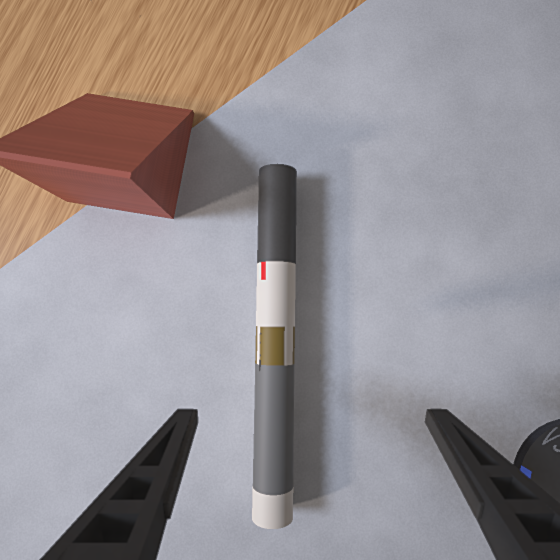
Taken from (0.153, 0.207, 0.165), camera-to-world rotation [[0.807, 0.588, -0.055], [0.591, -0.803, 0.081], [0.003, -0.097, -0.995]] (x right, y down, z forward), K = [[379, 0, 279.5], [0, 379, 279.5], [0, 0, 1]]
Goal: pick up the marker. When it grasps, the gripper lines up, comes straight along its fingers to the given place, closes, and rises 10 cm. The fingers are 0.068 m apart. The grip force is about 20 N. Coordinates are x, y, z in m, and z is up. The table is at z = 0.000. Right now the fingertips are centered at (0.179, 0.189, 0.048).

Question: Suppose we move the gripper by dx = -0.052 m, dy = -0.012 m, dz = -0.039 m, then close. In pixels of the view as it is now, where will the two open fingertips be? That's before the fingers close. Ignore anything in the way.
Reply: (99, 337) and (267, 337)

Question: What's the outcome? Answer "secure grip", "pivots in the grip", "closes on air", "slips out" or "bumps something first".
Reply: bumps something first

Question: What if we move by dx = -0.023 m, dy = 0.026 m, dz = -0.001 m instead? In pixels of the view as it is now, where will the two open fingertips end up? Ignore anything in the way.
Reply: (190, 299) and (408, 300)

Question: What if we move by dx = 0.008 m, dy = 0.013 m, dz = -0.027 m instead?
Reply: (253, 380) and (436, 380)

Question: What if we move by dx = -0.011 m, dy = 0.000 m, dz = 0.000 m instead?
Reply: (169, 393) and (395, 393)
